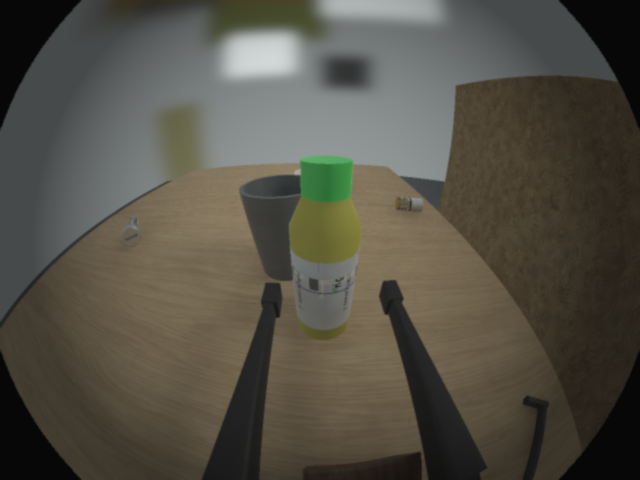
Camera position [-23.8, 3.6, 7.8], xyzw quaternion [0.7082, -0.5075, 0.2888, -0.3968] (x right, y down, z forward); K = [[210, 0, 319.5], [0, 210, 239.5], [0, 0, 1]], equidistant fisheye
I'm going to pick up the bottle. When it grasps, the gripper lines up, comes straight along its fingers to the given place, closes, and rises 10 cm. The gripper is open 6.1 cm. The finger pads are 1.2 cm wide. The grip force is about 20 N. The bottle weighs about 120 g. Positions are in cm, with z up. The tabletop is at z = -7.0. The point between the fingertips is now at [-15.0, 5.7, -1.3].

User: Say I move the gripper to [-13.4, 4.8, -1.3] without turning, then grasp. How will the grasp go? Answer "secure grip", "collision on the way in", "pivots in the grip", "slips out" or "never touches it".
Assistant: collision on the way in

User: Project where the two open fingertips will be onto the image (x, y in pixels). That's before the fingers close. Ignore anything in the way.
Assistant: [305, 277] and [395, 275]

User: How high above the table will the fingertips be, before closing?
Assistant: 5.7 cm

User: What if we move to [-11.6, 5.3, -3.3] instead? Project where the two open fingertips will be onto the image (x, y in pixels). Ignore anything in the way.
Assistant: [308, 281] and [384, 279]

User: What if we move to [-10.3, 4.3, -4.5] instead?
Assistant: [325, 284] and [394, 282]

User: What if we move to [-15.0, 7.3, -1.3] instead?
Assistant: [259, 284] and [355, 284]

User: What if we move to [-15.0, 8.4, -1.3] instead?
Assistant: [246, 280] and [339, 280]

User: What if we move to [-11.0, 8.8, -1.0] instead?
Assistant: [269, 244] and [347, 244]

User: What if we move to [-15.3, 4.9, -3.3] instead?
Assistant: [294, 318] and [386, 314]

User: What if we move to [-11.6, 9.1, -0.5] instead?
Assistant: [262, 242] and [342, 241]

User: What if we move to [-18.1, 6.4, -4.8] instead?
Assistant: [258, 355] and [352, 355]
